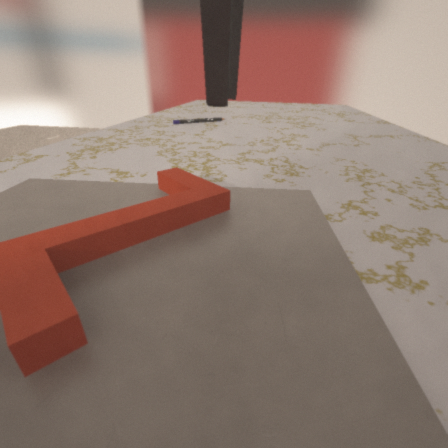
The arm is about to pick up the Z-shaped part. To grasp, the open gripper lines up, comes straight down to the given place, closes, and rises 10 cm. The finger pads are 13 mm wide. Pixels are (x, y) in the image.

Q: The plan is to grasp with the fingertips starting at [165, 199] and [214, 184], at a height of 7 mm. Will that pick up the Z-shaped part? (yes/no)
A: yes
